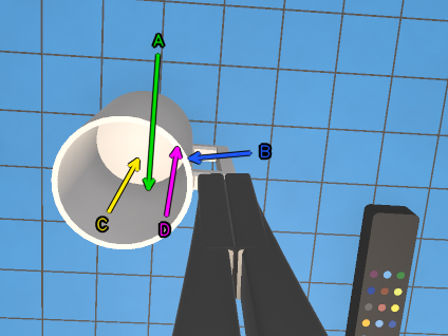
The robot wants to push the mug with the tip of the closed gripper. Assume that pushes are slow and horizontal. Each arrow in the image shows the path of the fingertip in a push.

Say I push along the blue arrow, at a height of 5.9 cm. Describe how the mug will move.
It slides along with almost no turn.
